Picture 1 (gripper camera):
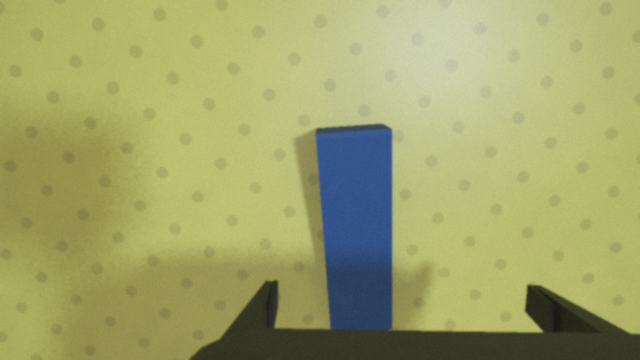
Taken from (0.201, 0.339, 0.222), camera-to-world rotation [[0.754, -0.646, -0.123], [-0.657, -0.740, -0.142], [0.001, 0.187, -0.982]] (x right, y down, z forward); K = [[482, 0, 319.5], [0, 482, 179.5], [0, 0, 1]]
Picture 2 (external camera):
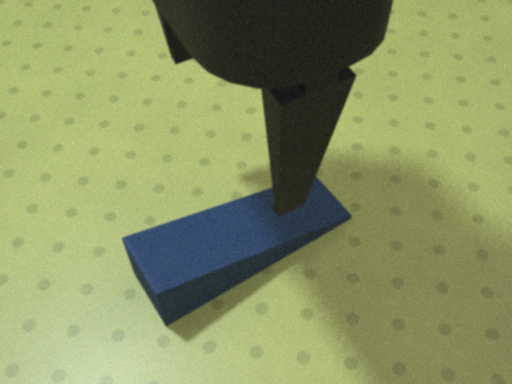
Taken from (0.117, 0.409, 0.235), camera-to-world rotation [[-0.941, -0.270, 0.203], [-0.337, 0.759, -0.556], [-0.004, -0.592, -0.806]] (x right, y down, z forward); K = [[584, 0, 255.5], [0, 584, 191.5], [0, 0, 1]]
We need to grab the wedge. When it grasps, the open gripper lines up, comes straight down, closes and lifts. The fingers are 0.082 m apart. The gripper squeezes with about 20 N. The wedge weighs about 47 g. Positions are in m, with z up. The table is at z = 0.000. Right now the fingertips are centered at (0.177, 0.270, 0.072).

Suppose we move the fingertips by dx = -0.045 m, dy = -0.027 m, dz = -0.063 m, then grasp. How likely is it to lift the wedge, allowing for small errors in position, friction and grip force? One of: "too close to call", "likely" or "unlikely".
unlikely
